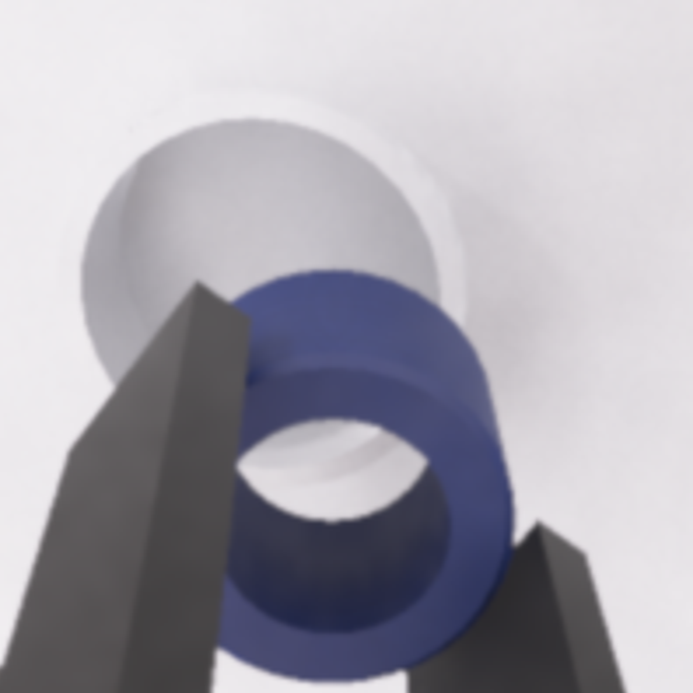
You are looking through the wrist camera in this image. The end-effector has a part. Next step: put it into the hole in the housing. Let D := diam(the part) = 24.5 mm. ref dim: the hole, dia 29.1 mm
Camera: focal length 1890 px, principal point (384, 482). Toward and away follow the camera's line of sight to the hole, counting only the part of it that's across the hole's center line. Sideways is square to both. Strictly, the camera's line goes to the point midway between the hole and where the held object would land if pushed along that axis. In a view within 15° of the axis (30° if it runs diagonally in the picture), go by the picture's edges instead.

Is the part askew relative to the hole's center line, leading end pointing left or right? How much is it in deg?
left, 8°
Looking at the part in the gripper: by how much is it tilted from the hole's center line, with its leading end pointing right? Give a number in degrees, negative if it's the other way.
-8
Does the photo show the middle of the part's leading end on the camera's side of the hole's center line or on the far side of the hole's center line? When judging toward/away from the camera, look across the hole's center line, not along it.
far side
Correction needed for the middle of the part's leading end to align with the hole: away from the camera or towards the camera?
towards
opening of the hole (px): (259, 299)
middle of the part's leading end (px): (331, 424)
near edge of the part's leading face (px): (398, 282)
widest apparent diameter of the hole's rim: 367 px
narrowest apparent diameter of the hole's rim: 342 px
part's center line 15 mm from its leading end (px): (332, 508)
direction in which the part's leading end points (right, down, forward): [-0.03, -0.41, 0.91]
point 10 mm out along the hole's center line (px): (236, 339)
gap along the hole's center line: 10 mm
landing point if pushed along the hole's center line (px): (348, 379)
